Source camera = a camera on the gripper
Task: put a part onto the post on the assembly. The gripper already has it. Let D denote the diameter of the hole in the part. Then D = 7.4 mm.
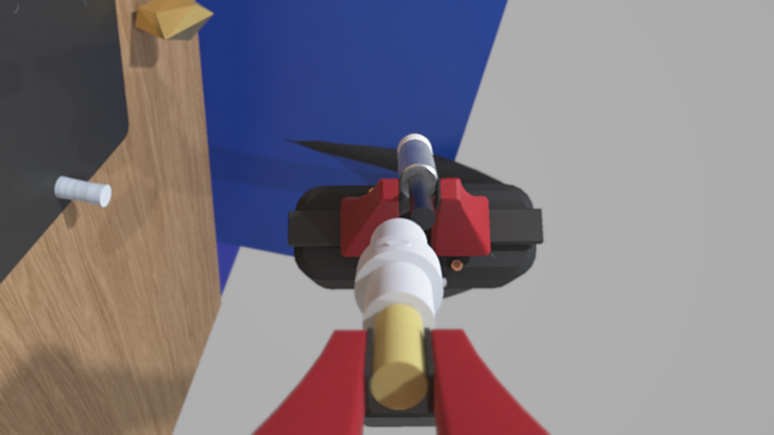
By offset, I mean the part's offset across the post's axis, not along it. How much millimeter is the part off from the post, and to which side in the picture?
7.1 mm to the left
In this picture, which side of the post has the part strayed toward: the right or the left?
It has strayed toward the left.
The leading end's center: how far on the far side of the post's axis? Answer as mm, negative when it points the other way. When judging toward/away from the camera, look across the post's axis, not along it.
2.6
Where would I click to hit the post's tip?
(423, 218)
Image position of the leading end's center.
(398, 244)
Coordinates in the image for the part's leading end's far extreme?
(400, 270)
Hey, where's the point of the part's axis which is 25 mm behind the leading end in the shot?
(398, 286)
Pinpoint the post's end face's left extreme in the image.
(410, 219)
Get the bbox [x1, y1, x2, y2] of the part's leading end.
[370, 218, 426, 270]
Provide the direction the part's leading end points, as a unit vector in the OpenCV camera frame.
[0.02, -0.33, 0.94]
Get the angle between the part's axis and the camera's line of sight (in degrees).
22 deg
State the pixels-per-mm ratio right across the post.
3.6
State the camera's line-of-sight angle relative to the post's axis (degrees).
20 deg
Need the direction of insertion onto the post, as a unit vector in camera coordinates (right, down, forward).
[0.01, -0.34, 0.94]
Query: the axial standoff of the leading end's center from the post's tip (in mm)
11.4 mm
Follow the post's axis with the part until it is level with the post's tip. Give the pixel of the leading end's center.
(398, 229)
